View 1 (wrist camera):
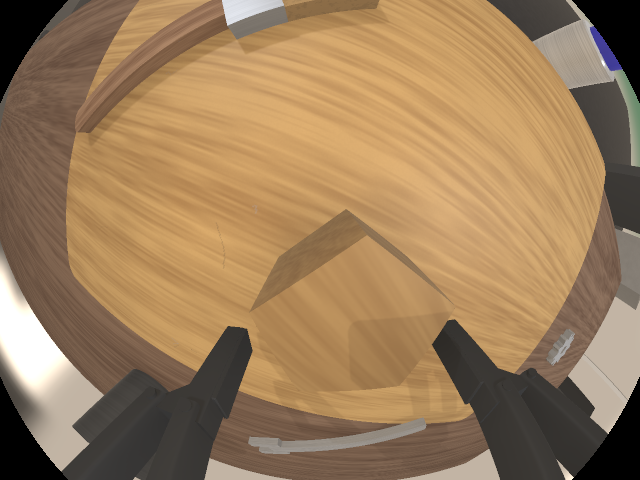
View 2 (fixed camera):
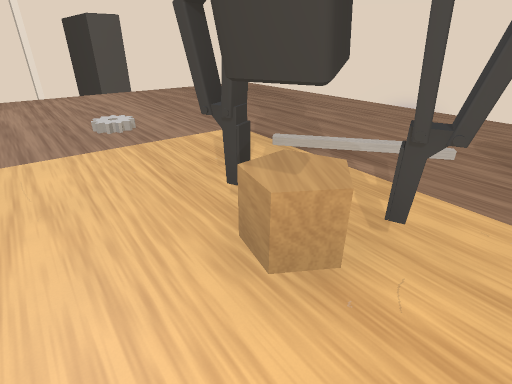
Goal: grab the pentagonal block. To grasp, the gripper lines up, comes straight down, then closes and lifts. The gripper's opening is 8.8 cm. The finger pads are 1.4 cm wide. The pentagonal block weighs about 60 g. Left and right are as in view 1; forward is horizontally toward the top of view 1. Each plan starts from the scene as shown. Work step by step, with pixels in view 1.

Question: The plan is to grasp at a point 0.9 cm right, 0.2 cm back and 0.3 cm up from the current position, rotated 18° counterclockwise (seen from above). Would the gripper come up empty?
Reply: Open fingertips: (276, 369) and (455, 316)
Their height above the table: 2.0 cm
Way in: clear.
The fingers overlap it by 2.4 cm from their tips.
They meet a corner or a slope.
That's too steep for friction to hold.
Answer: Yes.

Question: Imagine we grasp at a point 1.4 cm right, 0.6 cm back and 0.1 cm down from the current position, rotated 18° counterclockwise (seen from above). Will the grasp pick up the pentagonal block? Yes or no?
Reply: Open fingertips: (289, 367) and (457, 316)
Their height above the table: 1.5 cm
Way in: clear.
The fingers overlap it by 2.8 cm from their tips.
They only catch its edge, so the first finger pushes it aside.
Answer: No

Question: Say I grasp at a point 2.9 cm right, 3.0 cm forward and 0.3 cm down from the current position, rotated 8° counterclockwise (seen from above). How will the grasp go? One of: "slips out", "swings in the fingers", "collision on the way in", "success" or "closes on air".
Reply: Open fingertips: (313, 295) and (494, 259)
Their height above the table: 1.4 cm
Way in: a finger hits the pentagonal block at (312, 362).
Answer: collision on the way in

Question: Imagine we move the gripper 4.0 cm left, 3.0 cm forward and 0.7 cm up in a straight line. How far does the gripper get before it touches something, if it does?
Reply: Path of the gripper's tip: (346, 342) to (242, 290)
Height above the table: 1.7 cm to 2.4 cm
After 2.5 cm, a finger hits the pentagonal block at (433, 340).
Answer: About 2.5 cm

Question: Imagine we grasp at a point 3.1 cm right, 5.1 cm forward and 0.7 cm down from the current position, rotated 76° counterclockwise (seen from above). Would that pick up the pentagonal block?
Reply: Open fingertips: (389, 315) and (449, 126)
Their height above the table: 0.9 cm
Way in: a finger hits the pentagonal block at (395, 370).
Answer: No.
